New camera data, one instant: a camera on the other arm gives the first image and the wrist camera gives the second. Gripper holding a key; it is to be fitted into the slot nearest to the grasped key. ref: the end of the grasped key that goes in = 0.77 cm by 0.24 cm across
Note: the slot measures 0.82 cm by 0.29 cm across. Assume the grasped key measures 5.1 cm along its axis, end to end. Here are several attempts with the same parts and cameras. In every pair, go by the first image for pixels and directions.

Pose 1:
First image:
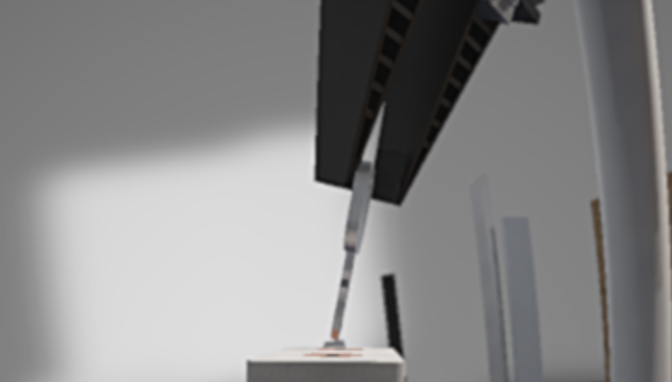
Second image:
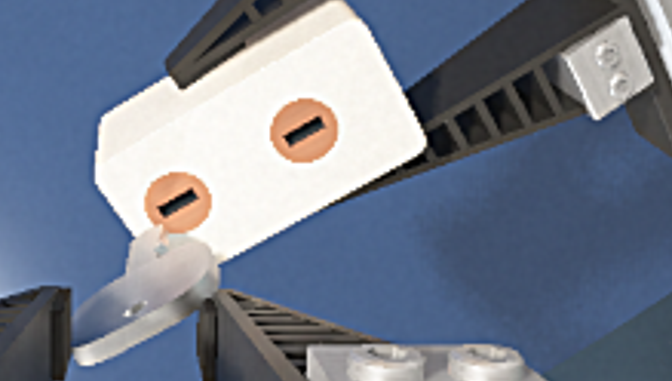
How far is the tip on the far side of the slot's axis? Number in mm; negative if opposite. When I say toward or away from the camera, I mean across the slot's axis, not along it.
7

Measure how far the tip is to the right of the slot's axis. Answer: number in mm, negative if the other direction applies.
-1

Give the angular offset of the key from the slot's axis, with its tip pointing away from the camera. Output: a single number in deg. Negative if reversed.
4

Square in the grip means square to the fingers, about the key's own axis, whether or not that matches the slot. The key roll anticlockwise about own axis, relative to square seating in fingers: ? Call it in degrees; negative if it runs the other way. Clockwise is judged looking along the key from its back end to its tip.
31

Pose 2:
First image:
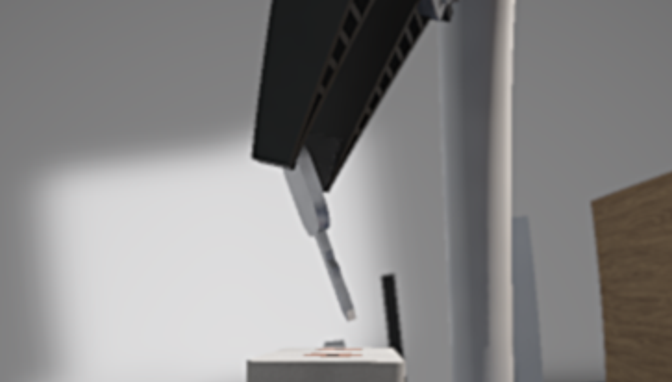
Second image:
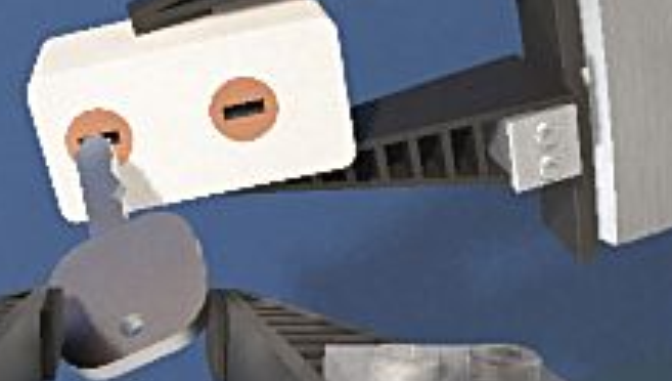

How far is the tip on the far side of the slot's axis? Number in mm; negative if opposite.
0

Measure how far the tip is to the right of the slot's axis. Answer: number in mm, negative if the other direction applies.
3

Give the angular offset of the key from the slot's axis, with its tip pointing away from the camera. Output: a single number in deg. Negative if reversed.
6

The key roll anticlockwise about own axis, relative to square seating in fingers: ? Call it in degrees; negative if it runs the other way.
26
